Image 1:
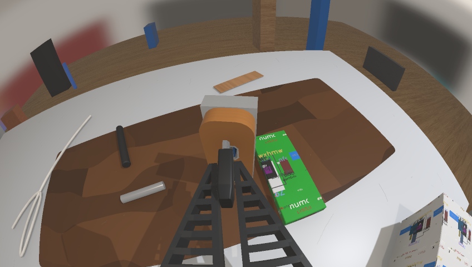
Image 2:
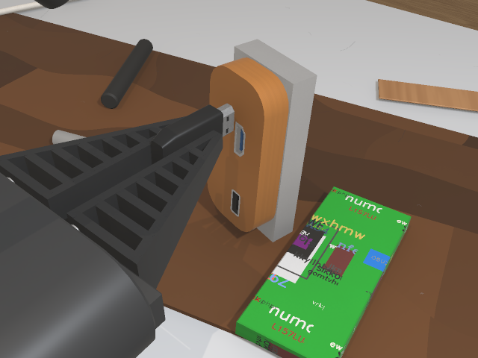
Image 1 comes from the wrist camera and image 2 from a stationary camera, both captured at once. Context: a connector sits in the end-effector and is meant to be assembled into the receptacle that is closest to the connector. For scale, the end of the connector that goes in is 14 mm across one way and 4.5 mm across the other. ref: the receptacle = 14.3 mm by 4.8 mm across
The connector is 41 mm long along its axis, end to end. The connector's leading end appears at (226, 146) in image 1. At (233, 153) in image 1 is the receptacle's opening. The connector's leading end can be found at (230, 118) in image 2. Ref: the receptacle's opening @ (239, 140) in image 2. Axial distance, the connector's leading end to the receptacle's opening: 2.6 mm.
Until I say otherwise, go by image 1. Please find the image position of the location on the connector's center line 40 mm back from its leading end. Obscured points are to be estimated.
(226, 201)
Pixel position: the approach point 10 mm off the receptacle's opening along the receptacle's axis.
(232, 164)
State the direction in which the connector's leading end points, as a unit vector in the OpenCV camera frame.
[-0.01, -0.73, 0.69]
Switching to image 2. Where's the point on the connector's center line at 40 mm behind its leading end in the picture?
(159, 157)
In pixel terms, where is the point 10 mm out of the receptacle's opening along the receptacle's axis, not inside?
(221, 148)
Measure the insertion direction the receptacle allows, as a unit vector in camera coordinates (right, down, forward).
[0.78, -0.36, 0.51]
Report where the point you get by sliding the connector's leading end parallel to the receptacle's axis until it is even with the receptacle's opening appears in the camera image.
(235, 117)
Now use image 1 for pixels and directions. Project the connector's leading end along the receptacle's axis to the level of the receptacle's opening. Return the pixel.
(227, 143)
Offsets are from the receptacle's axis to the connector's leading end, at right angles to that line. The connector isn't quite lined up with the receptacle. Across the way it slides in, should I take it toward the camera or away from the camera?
away
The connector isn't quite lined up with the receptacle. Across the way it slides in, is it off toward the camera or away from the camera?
toward
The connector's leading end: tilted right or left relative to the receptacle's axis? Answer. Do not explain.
Left
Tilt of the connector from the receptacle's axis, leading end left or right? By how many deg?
Left, 8.3°
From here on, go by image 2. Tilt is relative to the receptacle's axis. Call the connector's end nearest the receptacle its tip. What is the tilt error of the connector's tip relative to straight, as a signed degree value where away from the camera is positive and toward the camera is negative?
+5.8°
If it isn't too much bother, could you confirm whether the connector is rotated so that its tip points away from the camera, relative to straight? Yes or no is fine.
Yes
